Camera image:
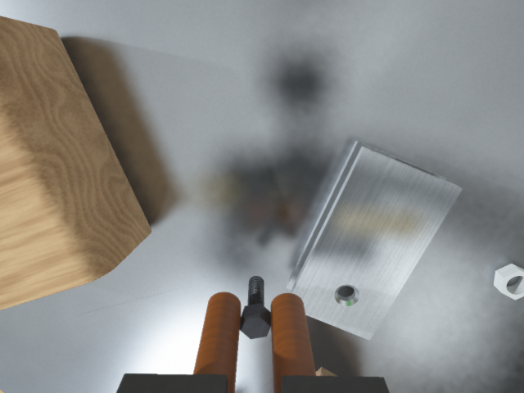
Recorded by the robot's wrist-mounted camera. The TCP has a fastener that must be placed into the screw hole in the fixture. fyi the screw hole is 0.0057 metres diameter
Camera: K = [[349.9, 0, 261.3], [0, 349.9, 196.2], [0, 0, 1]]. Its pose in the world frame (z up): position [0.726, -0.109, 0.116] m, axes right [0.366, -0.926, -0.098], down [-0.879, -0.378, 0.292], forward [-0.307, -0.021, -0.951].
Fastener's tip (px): (256, 281)
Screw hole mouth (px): (346, 295)
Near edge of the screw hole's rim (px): (347, 287)
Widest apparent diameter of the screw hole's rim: 18 px
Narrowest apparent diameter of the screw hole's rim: 15 px
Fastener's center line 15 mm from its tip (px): (255, 313)
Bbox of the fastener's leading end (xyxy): [248, 275, 263, 287]
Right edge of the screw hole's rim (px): (356, 295)
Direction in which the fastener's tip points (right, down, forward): [0.00, -0.37, 0.93]
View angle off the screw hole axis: 33 degrees

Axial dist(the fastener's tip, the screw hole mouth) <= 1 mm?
Yes
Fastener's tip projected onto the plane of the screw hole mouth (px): (256, 281)

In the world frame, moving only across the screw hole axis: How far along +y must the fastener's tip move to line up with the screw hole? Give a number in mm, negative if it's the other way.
-28.4

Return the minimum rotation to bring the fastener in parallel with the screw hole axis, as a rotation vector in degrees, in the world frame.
[-7, 2, 0]

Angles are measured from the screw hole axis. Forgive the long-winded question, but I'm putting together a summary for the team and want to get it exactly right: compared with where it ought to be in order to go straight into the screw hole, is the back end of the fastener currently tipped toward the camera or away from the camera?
Away

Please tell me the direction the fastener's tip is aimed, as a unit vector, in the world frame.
[0.04, 0.12, -0.99]

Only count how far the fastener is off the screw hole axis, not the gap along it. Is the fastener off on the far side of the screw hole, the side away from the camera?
No

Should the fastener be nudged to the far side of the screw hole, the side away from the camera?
Yes

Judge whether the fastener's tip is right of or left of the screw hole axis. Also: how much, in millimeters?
28.9 mm left

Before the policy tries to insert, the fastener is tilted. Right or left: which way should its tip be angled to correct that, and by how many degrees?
Right, 6 degrees

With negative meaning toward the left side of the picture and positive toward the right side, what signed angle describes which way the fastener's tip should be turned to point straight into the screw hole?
+6°
